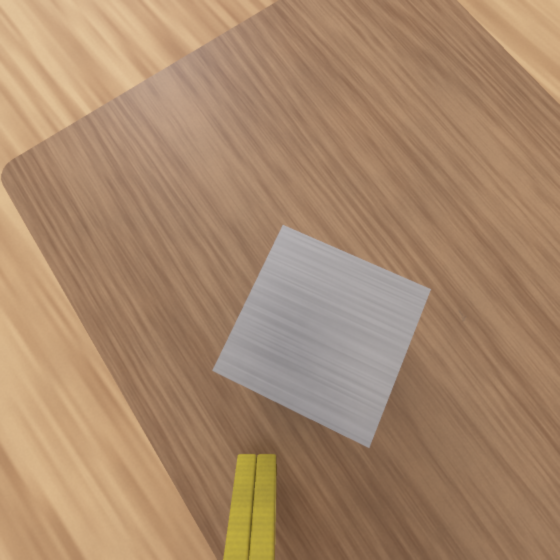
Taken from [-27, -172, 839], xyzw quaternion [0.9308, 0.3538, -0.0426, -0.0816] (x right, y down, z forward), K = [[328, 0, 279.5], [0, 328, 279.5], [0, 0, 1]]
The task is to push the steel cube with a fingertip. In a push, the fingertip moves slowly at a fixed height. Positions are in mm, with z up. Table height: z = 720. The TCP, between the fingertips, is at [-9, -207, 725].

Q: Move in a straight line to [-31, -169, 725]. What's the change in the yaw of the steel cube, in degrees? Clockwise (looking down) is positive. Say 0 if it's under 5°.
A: 16

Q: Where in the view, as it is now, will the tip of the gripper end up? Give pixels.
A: [285, 328]
